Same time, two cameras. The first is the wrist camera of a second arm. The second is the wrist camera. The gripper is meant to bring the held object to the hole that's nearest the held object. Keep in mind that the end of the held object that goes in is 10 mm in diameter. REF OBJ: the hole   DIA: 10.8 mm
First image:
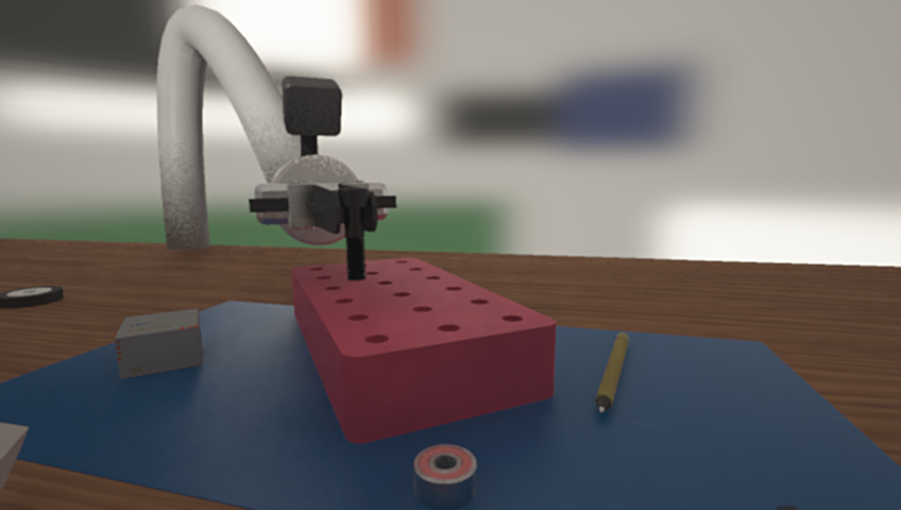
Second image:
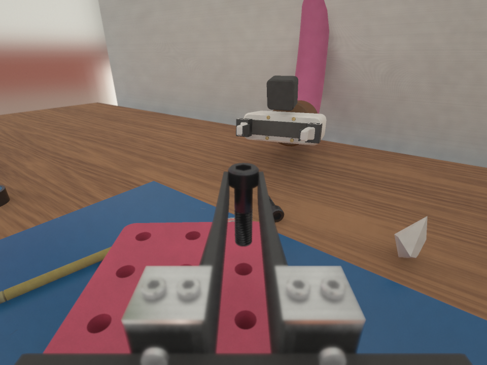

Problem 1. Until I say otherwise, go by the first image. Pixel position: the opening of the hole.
(358, 317)

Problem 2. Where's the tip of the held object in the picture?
(356, 279)

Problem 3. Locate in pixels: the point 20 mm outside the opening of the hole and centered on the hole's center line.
(356, 279)

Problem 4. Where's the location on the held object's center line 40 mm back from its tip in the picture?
(353, 199)

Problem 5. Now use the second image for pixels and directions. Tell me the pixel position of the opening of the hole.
(243, 269)

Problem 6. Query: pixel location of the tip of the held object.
(243, 241)

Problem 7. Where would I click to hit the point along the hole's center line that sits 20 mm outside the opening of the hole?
(243, 241)

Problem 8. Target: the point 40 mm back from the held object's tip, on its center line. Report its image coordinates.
(243, 177)

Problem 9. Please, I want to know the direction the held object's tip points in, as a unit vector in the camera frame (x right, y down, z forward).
[0.00, 0.91, 0.42]

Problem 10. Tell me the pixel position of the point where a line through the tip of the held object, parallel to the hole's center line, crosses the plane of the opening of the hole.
(243, 269)

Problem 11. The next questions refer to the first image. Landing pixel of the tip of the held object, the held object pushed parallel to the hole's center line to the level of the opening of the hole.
(358, 317)

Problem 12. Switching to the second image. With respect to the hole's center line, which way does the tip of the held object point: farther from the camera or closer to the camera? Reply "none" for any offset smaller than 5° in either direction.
none

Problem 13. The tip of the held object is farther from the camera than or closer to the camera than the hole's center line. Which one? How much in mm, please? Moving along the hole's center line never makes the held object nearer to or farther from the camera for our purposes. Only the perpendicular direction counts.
0.0 mm
